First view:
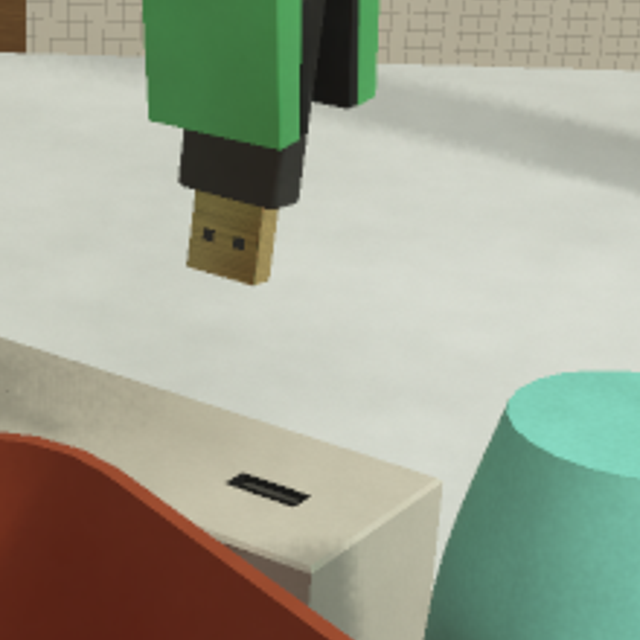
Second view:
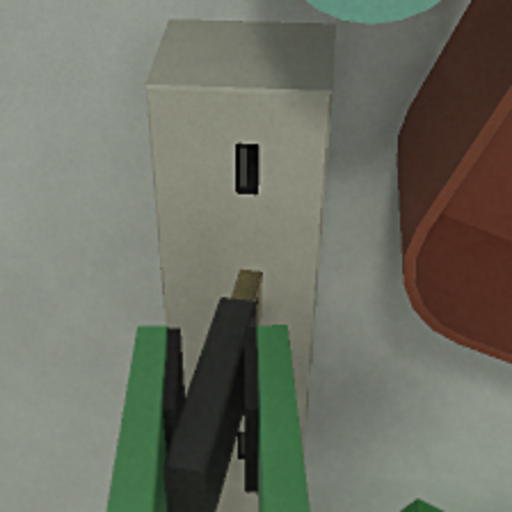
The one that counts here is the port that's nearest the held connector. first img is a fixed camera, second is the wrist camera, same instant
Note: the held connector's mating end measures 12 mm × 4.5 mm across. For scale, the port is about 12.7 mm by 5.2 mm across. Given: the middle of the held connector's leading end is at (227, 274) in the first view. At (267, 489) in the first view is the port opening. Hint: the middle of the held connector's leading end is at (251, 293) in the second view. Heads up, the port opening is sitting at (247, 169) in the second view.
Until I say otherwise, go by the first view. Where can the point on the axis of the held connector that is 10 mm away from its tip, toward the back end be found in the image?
(235, 208)

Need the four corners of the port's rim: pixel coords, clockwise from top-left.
(223, 483), (242, 472), (312, 496), (293, 507)

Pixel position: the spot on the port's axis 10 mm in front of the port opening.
(271, 430)

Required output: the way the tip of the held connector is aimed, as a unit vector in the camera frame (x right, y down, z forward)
[-0.10, 0.95, 0.30]

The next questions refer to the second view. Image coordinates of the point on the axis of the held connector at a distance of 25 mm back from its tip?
(224, 379)

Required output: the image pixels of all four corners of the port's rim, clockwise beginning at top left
(235, 143), (259, 144), (258, 195), (235, 194)

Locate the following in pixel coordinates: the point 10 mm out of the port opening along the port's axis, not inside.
(243, 194)

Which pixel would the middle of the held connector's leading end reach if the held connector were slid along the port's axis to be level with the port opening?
(264, 197)

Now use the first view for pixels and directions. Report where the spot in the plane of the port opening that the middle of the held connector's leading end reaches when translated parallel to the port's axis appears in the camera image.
(215, 485)

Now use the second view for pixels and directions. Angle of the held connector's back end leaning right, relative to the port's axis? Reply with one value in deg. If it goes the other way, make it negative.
-6

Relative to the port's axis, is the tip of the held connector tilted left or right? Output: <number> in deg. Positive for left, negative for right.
-6

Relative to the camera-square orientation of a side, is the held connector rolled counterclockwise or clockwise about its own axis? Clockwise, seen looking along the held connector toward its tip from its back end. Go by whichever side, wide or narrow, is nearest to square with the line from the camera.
Counterclockwise

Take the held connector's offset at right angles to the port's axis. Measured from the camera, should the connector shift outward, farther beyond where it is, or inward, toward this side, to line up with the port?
Inward

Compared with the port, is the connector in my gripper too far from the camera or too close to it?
It's too far from the camera.

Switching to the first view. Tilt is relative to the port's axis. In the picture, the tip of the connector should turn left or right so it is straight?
right

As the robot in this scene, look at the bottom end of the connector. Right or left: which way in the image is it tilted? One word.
left
